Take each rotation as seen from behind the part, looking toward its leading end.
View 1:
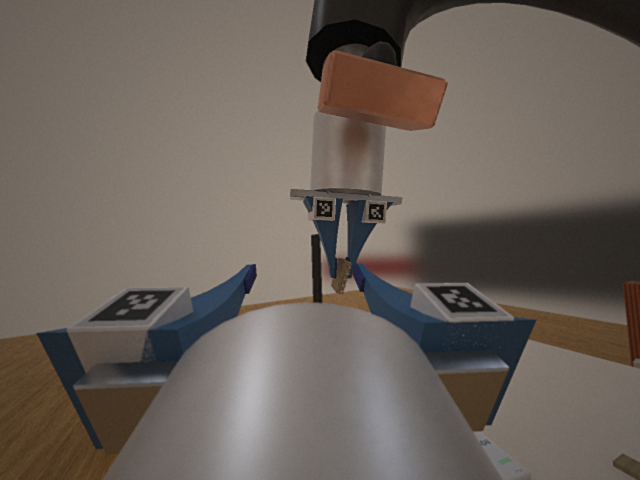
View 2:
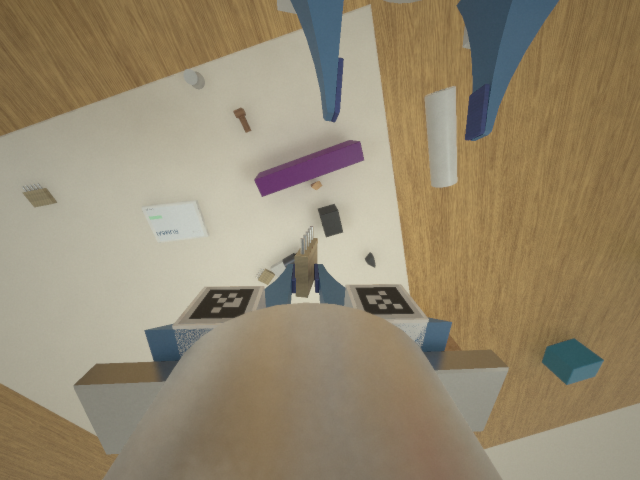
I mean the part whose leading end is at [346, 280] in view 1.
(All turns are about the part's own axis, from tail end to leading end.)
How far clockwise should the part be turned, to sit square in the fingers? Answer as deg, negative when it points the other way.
13

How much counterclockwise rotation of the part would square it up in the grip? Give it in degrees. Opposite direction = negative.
-13
